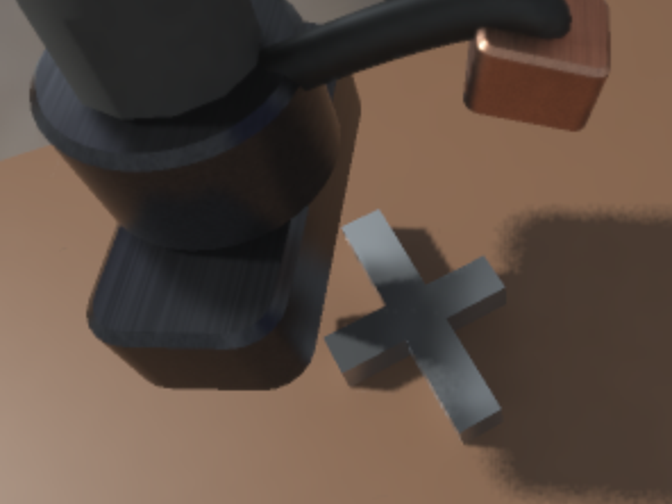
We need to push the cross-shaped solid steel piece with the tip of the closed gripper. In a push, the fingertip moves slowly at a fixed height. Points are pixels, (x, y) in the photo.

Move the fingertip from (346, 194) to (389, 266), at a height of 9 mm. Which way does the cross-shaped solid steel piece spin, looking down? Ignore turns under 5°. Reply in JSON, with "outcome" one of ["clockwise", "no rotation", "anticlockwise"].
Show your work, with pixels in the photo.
In the photo, it goes mostly down.
The center of mass is at (418, 319).
The push's line passes through the center of mass.
Pushing down, through the center of mass, slides it with almost no turn.
Answer: {"outcome": "no rotation"}
